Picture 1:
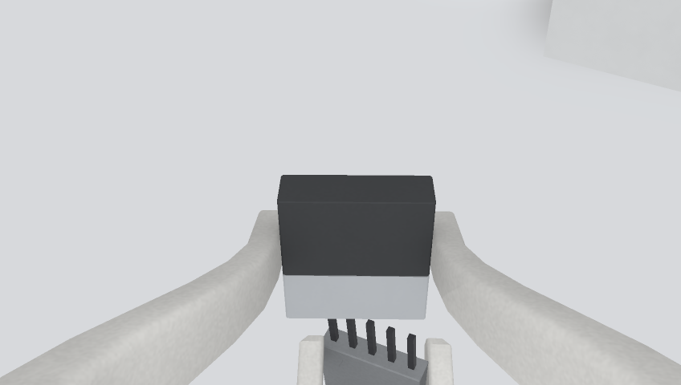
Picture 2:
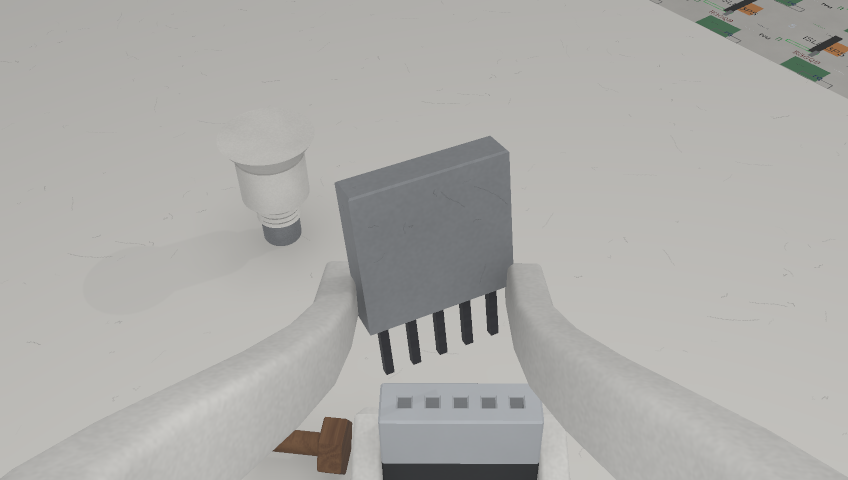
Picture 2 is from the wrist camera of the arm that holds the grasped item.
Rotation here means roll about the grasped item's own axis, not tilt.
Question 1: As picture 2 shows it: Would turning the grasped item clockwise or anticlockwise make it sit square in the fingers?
clockwise

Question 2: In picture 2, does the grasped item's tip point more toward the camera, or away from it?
away

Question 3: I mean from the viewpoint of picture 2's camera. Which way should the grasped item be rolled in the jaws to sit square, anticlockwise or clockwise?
clockwise

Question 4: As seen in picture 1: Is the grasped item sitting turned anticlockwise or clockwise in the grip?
clockwise
